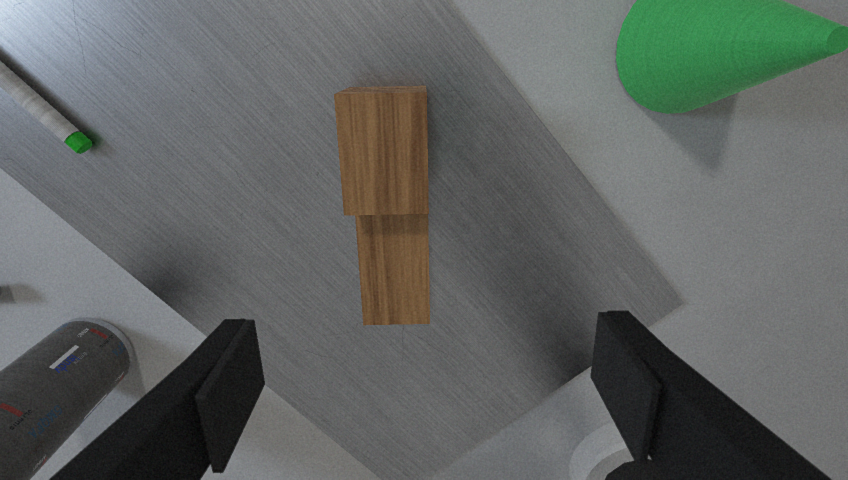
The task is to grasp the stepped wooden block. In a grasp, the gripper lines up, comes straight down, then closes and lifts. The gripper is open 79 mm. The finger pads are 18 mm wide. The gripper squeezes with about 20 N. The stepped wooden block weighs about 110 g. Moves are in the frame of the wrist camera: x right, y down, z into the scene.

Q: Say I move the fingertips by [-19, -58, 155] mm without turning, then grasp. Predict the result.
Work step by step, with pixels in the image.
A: Open fingertips: [319, 183] and [461, 180]
Their height above the table: 22 mm
Way in: clear.
The fingers overlap it by 30 mm from their tips.
Width at the pads: 42 mm
Once gripped, the pads press on it head-on.
Weight: about 110 g
Center of mass: [389, 181], 0 mm horizontally from the middle of where it's gripped
The pads can hold that.
Answer: It's held firmly, and lifts cleanly.

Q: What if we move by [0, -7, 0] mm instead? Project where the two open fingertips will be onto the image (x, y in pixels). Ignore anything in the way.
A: [260, 322] and [593, 315]
